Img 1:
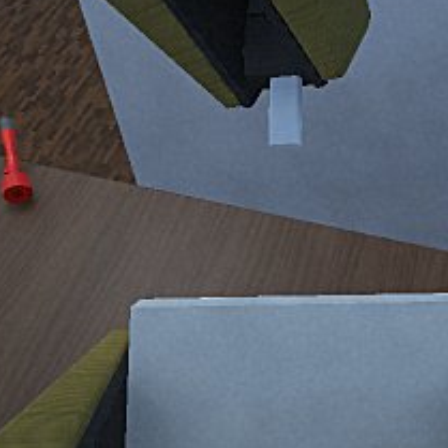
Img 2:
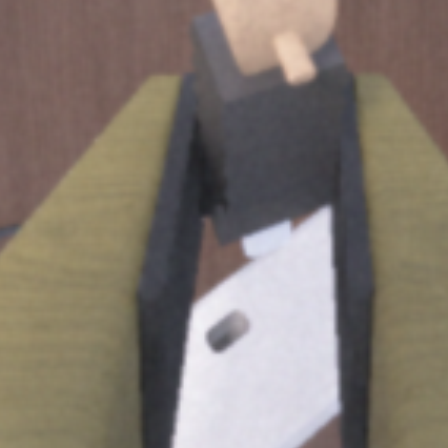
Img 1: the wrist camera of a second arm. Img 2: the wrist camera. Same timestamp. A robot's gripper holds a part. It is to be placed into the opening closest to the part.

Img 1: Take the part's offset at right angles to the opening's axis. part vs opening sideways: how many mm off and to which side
5.6 mm, right

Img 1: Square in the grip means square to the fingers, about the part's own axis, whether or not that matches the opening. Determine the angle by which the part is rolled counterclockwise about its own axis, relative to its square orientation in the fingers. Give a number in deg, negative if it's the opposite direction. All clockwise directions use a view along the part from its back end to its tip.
21

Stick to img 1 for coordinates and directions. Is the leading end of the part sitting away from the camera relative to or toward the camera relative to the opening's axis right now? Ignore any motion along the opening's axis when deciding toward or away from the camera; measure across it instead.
Away

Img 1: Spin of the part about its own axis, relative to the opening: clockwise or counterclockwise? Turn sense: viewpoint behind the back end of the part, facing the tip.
Clockwise

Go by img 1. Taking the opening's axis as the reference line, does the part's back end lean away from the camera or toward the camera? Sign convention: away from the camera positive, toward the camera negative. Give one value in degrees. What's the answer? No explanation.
6
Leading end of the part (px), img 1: [284, 146]
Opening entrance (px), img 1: [247, 296]
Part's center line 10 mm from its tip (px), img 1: [286, 88]
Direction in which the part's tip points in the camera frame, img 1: [0.01, 0.97, -0.26]
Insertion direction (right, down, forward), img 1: [0.02, 0.99, -0.16]
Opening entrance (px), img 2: [227, 331]
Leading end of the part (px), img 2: [266, 240]
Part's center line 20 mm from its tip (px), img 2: [267, 162]
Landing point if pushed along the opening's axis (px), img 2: [256, 294]
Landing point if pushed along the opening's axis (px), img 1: [284, 296]

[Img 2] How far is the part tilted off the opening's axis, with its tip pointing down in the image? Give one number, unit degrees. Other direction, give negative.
5

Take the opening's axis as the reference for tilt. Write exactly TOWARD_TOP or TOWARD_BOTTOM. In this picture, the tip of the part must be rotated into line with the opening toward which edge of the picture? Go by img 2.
TOWARD_TOP
